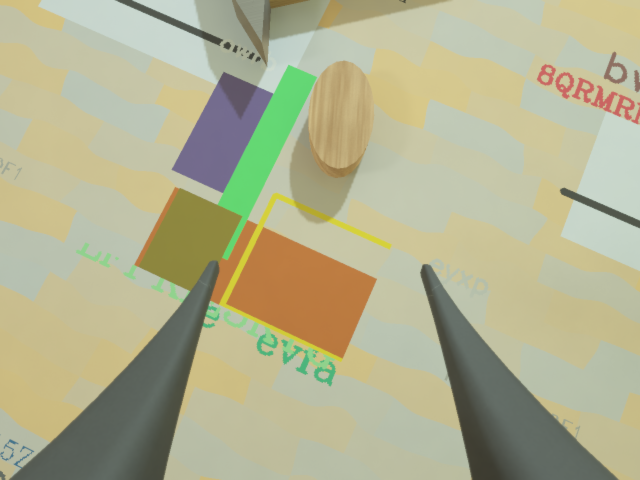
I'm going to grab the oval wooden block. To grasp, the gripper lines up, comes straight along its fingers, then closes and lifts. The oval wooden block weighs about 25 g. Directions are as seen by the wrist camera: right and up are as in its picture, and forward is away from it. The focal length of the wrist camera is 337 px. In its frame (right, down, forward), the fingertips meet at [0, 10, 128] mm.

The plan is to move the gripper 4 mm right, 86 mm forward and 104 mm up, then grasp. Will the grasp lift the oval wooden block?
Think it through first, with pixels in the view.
Open fingertips: [266, 91] and [387, 93]
Their height above the table: 15 mm
Way in: clear.
The fingers overlap it by 9 mm from their tips.
Width at the pads: 39 mm
Once gripped, the pads press on it about 15° from head-on.
Weight: about 25 g
Center of mass: [340, 120]
The pads can hold that.
Answer: Yes.

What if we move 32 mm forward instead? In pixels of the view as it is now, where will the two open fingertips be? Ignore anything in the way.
[239, 260] and [400, 262]

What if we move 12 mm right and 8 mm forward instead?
[254, 263] and [445, 267]

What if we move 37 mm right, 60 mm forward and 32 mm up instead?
[317, 200] and [455, 203]

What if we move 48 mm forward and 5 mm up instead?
[246, 249] and [393, 251]

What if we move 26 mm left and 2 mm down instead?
[150, 270] and [353, 274]

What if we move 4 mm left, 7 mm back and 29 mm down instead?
[202, 347] and [417, 351]

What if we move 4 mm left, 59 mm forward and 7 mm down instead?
[243, 270] and [382, 272]
